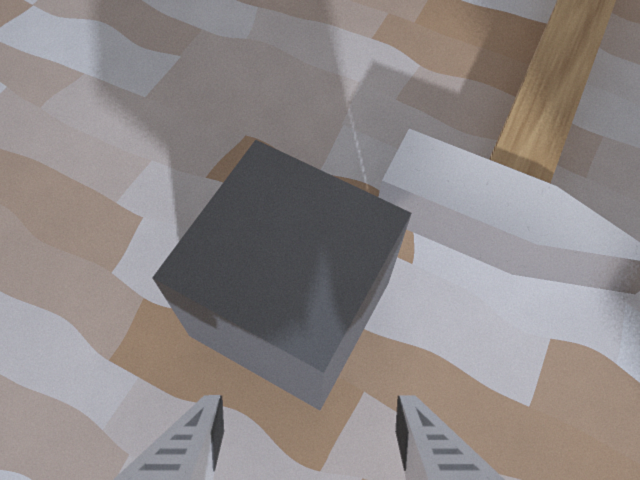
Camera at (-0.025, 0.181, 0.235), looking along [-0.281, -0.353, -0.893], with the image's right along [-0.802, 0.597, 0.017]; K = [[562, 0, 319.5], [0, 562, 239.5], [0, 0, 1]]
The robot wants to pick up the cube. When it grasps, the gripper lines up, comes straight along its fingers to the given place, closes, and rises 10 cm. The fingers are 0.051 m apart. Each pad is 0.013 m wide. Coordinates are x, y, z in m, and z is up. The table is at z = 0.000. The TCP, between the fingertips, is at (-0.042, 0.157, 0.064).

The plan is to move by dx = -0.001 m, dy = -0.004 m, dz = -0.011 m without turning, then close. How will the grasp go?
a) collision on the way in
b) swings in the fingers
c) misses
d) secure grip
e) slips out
c

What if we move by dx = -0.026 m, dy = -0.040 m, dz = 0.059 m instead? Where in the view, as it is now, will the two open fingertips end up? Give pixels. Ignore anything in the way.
(192, 164) and (405, 166)

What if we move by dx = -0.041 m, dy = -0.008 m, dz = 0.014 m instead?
(320, 298) and (490, 298)

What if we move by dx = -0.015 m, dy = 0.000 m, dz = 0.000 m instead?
(264, 383) and (433, 384)

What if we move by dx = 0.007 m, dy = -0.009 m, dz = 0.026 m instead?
(168, 382) and (368, 382)

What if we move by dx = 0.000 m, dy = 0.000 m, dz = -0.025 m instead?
(233, 426) and (385, 426)

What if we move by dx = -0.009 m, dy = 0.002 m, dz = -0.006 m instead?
(253, 404) and (418, 404)

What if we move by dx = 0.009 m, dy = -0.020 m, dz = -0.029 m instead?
(180, 396) and (327, 397)
